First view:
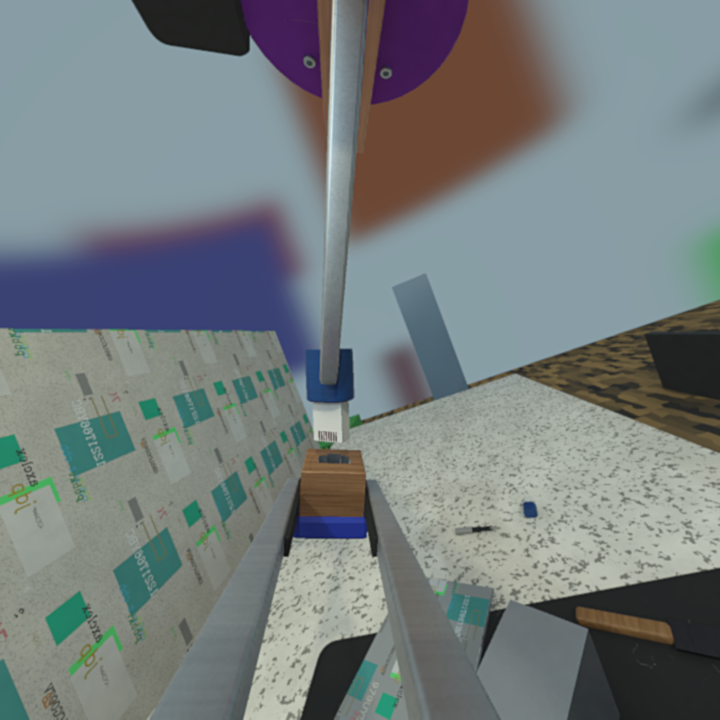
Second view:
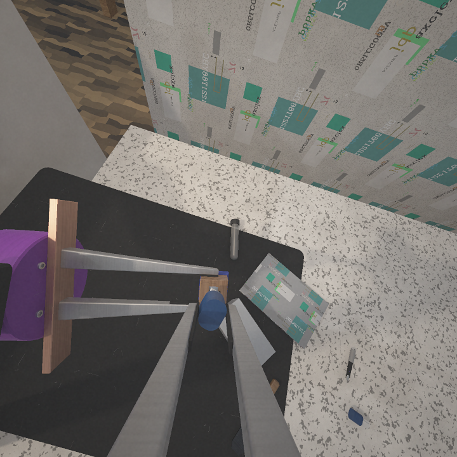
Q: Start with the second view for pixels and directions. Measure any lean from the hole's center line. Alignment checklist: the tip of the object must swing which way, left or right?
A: right
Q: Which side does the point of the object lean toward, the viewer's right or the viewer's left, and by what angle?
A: The viewer's left, 3°
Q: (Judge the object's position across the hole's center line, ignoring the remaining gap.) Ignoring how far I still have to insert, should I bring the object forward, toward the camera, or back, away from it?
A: I should bring it back.
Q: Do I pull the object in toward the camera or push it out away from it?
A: Push it out away from the camera, 1.2 mm.
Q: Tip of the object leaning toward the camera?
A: No
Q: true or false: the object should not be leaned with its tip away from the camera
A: true
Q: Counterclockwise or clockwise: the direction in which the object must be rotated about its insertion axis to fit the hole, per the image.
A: counterclockwise
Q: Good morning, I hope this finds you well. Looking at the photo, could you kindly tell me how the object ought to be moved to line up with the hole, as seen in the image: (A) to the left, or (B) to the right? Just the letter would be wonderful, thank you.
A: B
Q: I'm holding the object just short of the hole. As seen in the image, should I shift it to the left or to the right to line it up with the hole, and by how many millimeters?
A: To the right, 1.3 mm
